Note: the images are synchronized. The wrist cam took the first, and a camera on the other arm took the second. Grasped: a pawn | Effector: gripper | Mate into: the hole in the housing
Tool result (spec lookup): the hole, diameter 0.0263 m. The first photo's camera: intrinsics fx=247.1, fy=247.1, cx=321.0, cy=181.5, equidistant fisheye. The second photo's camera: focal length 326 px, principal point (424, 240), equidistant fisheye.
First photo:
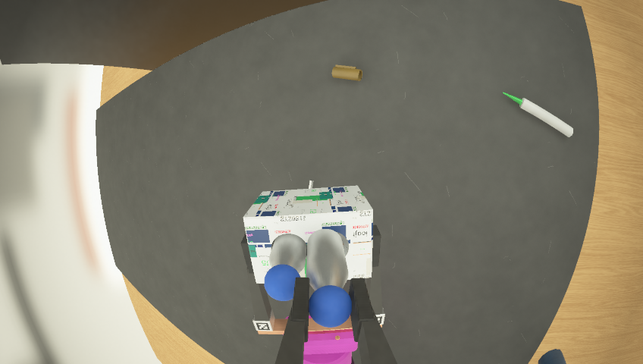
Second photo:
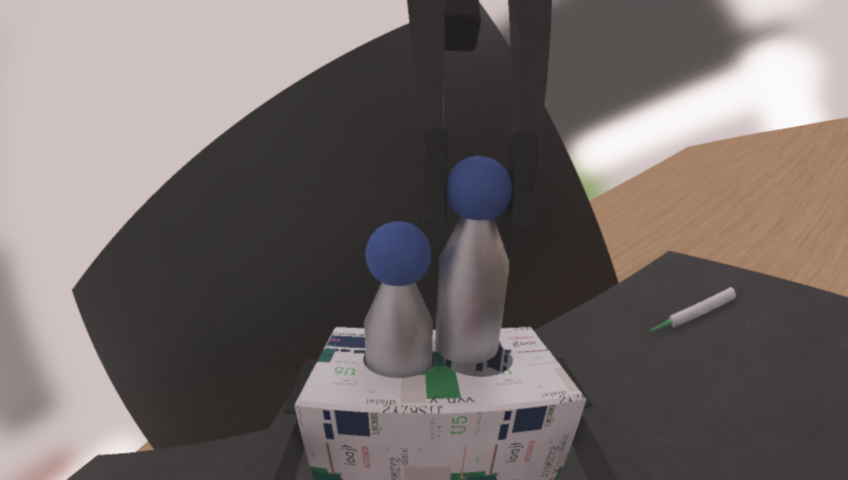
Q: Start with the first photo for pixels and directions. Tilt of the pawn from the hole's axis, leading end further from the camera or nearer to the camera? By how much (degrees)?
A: 5° nearer

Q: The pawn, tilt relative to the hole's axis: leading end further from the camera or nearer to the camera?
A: Nearer

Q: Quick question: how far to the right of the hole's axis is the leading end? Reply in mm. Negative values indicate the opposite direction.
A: -3.6

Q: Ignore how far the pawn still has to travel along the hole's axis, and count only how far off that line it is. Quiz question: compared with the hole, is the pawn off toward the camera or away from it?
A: Toward it

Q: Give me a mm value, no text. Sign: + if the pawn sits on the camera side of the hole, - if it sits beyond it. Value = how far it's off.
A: 5.1

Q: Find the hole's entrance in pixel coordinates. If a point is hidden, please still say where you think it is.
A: (330, 247)

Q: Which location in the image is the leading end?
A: (324, 243)

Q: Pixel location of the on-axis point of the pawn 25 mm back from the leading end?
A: (326, 265)

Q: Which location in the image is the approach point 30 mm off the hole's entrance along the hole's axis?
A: (332, 271)

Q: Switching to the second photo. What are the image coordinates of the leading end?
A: (466, 346)

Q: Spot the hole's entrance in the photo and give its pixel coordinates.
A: (477, 357)

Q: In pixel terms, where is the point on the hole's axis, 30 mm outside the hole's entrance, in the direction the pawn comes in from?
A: (484, 280)

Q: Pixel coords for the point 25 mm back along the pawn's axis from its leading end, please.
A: (472, 286)

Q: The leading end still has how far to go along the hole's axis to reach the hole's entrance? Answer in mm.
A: 2.3 mm

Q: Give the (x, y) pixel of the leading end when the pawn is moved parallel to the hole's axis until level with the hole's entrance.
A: (465, 351)

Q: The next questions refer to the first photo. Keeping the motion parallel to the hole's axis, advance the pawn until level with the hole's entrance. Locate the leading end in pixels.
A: (324, 242)

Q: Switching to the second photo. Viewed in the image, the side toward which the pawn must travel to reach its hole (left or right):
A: Right

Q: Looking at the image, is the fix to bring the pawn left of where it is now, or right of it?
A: The fix is to bring it right.
